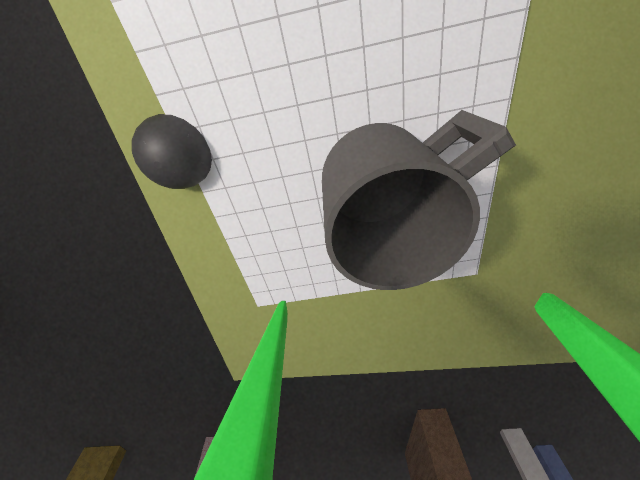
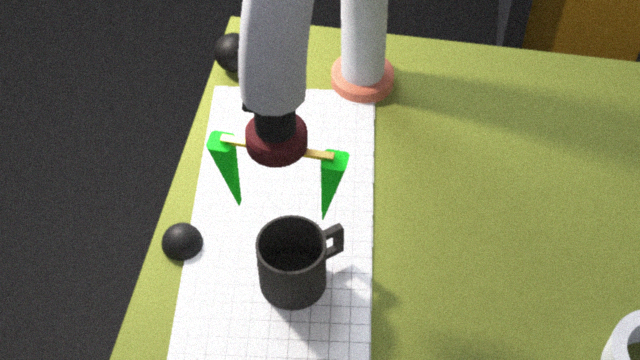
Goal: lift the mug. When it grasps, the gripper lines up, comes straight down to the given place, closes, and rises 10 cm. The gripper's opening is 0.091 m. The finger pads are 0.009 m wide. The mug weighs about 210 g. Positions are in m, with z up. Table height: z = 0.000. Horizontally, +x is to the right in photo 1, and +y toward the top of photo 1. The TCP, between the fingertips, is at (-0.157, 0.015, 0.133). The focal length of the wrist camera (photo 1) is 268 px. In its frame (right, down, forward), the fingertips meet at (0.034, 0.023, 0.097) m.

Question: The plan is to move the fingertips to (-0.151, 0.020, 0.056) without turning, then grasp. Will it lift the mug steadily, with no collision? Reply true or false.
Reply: true

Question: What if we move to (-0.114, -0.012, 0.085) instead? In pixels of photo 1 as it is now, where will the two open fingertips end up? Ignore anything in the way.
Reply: (372, 274) and (533, 269)

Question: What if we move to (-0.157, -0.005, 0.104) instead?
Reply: (294, 288) and (479, 283)
